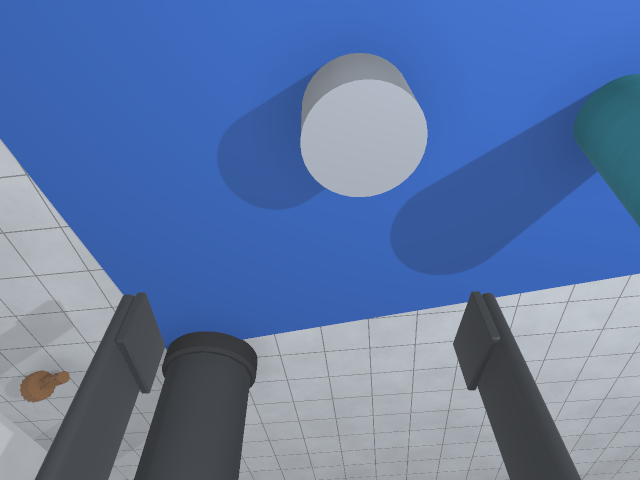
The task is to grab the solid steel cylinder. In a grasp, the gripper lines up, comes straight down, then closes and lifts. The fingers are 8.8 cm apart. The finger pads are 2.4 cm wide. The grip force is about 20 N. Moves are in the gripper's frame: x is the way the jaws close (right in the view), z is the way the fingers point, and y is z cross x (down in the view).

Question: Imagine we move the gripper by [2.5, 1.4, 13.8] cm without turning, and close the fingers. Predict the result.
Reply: It's held firmly, and lifts cleanly.

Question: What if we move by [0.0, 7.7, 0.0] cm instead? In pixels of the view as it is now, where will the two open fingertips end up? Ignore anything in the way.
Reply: [201, 444] and [417, 441]
